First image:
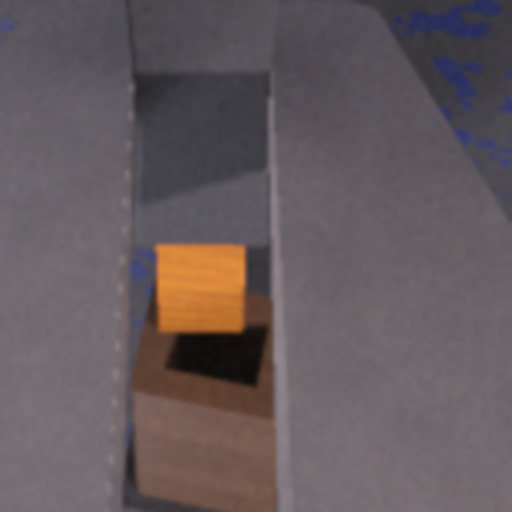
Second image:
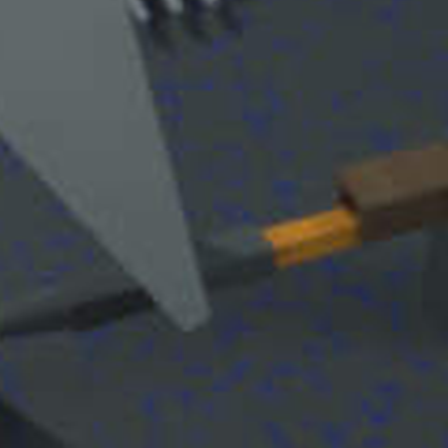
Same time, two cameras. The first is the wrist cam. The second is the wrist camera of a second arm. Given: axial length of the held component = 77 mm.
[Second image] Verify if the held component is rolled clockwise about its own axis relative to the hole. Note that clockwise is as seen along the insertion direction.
no
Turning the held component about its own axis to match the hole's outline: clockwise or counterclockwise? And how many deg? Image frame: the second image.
11.3° clockwise
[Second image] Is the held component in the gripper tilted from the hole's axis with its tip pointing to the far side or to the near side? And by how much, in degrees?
0.0°
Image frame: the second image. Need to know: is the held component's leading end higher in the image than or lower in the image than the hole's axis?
lower
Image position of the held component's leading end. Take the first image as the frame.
(200, 306)
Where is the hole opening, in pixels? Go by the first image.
(216, 346)
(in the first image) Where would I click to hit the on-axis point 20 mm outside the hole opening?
(219, 210)
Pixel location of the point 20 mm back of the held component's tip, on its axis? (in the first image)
(201, 167)
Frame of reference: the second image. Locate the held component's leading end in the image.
(352, 225)
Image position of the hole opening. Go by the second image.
(349, 207)
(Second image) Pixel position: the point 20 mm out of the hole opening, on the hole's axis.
(234, 239)
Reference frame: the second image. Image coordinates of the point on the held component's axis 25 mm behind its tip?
(208, 266)
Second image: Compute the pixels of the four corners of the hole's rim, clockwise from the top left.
(342, 184), (358, 209), (357, 230), (341, 205)
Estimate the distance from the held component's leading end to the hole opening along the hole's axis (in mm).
0.2
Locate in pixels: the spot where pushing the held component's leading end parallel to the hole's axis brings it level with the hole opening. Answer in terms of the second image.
(353, 225)
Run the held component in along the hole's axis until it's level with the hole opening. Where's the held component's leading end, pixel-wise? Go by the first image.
(200, 307)
